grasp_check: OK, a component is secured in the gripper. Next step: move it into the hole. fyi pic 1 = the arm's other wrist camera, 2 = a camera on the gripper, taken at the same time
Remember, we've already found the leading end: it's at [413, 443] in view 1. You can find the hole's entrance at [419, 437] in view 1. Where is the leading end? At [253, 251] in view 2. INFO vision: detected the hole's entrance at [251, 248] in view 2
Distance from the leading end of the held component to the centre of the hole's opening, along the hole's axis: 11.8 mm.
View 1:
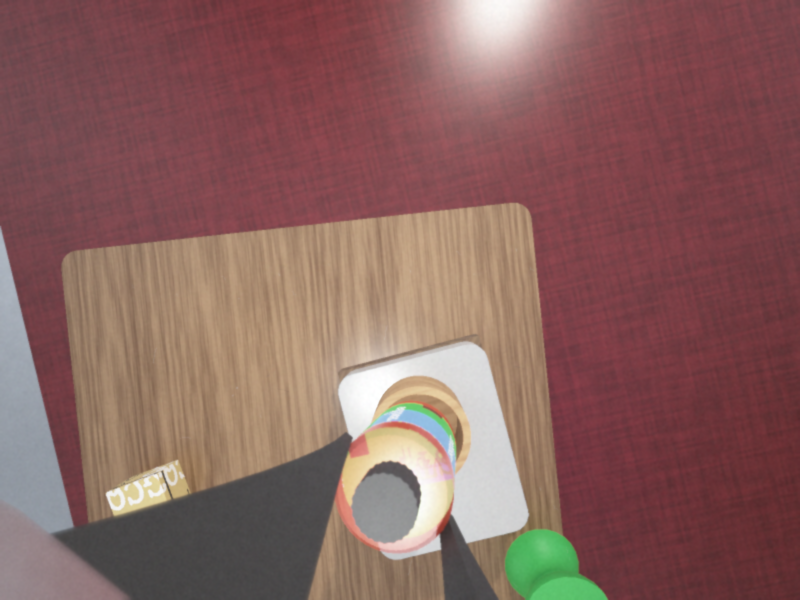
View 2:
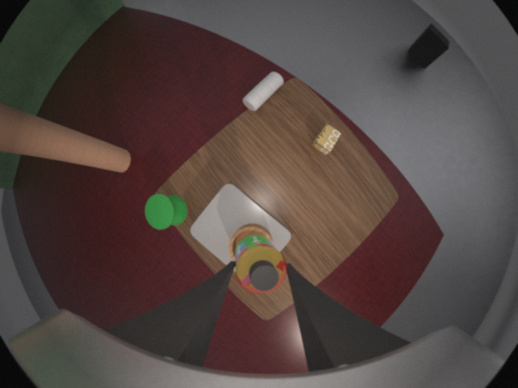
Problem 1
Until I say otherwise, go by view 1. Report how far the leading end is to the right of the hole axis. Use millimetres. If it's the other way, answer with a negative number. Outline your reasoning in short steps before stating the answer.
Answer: Leading end at [413, 443], hole at [419, 437]
Gap along the axis ≈ 11.8 mm
Pushed straight in, it lands at [413, 434]
Its miss has a component of 6.6 px to the left
Scale that way ≈ 2.07 px/mm
Offset = 6.6 / 2.07 = 3.2 mm
So: -3.2

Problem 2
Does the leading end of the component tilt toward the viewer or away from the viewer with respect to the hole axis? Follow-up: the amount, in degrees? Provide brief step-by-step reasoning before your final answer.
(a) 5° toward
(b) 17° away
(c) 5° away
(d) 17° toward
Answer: Leading end at [413, 443]
50 mm back along its center line: [395, 482]
If it were straight, that would be at [414, 496]
The difference has a component of 13.7 px toward the viewer
At about 3.01 px/mm, that's 13.7 / 3.01 = 4.6 mm
Its tail end leans asin(4.6 / 50) = 5° that way, so its leading end points away from the viewer
So: c

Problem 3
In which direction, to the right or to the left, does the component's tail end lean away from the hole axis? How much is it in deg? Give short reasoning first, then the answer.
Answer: Leading end at [413, 443]
50 mm back along its center line: [395, 482]
If it were straight, that would be at [414, 496]
The difference has a component of 18.0 px to the left
At about 3.02 px/mm, that's 18.0 / 3.02 = 6.0 mm
Its tail end leans asin(6.0 / 50) = 7° that way, so its leading end points to the right
So: left, 7°

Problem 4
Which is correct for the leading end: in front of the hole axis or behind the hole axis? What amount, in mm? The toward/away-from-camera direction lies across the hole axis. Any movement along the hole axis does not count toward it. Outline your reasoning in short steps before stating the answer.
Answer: View 1: leading end at [413, 443], hole at [419, 437]
View 2: leading end at [253, 251], hole at [251, 248]
Let g be the gap along the axis, d the offset away from view 1's camera, and s the offset to the right in view 1
s ≈ -3.2 mm
In view 1 it looks 2.3 mm out along the axis: 0.32 g + 0.95 d + 0.02 s = 2.3
In view 2 it looks 1.6 mm out along the axis: 0.27 g - 0.61 d + 0.75 s = 1.6
Solving: g = 11.6 mm, d = -1.4 mm
So: in front, 1.4 mm
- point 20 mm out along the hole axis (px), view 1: [420, 453]
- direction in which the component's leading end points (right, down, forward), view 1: [0.16, 0.08, 0.98]
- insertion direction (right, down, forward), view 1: [0.03, -0.01, 1.00]
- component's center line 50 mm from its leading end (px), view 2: [260, 268]
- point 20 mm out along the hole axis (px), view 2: [250, 254]
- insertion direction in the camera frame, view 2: [0.01, 0.06, 1.00]
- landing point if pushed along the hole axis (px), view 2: [254, 248]
